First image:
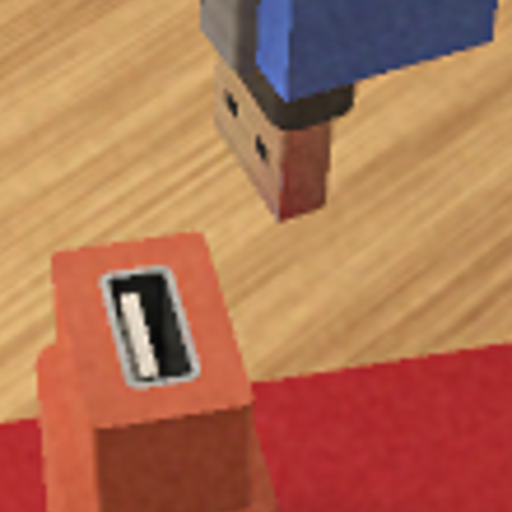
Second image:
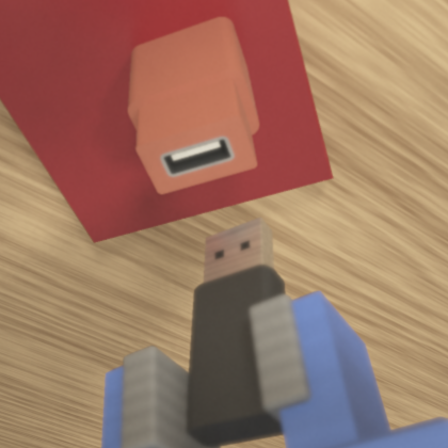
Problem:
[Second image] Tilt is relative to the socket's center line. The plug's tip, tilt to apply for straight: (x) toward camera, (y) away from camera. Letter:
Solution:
y
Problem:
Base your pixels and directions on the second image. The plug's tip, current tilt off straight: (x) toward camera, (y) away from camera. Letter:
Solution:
x
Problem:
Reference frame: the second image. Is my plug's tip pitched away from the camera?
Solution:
No.
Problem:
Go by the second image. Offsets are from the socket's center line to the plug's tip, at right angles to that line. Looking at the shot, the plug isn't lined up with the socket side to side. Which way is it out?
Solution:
Right
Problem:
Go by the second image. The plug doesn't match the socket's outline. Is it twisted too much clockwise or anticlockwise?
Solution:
anticlockwise
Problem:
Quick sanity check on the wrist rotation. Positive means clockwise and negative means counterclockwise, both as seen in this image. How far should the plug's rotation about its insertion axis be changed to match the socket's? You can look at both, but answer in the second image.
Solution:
14°
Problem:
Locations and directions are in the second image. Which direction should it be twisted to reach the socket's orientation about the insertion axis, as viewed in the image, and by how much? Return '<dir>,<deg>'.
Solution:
clockwise,14
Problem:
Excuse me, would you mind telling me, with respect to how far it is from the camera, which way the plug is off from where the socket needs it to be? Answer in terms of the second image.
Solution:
Too far from the camera
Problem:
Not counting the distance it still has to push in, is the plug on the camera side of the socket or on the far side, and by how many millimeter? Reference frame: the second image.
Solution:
On the far side, 9.8 mm.
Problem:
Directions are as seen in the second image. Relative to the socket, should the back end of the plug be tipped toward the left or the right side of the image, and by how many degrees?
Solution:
Toward the right side, 6 degrees
